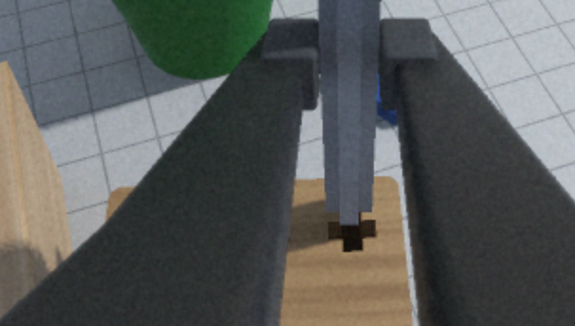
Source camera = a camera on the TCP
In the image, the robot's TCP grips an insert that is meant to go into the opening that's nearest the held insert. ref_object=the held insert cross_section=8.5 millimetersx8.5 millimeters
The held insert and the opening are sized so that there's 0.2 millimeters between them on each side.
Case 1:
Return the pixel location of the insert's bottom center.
[348, 205]

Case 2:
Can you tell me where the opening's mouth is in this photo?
[352, 229]

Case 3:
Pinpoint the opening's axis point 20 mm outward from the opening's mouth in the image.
[352, 170]

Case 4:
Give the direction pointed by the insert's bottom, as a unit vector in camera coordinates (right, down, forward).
[0.00, 0.65, 0.76]

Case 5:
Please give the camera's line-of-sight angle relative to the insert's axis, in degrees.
31

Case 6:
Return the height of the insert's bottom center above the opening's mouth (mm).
3

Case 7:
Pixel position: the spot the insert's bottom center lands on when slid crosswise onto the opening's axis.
[352, 220]

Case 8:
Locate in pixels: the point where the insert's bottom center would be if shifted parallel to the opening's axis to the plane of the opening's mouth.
[348, 215]

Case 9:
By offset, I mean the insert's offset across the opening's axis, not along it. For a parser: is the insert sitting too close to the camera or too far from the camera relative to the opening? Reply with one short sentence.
It is too far from the camera.

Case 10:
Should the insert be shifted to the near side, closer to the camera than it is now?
Yes

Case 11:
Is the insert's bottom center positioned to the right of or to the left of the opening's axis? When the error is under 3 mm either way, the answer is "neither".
neither

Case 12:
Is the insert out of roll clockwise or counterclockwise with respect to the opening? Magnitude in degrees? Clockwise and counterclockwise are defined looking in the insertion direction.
3° clockwise

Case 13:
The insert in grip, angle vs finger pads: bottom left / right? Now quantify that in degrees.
0°

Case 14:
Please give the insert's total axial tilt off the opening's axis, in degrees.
0
